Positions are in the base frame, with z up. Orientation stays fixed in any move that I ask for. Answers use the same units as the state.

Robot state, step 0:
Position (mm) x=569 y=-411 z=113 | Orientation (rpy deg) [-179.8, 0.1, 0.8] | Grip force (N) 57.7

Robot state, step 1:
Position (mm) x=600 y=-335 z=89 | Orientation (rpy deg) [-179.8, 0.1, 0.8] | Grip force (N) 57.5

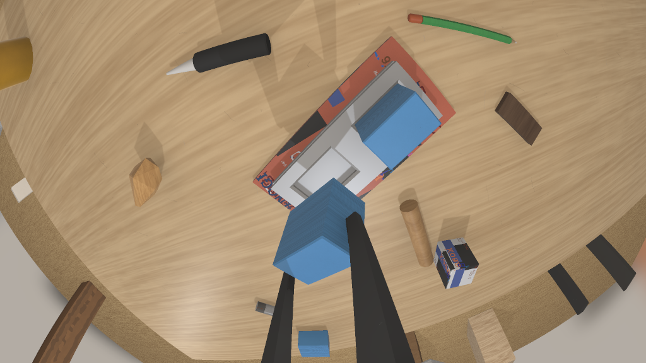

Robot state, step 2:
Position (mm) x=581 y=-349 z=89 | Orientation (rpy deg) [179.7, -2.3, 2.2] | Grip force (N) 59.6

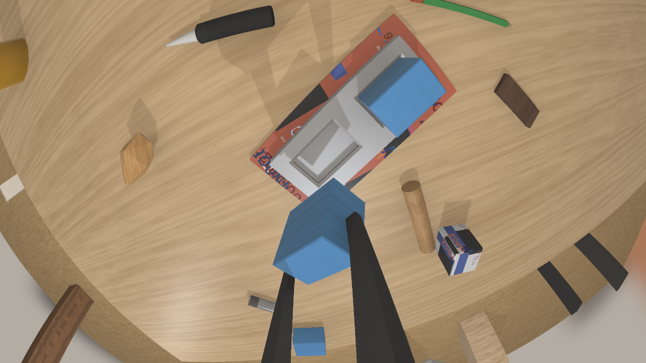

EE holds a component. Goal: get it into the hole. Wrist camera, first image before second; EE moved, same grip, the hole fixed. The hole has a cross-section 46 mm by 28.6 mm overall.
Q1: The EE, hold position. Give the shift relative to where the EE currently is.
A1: x=0 y=0 z=0
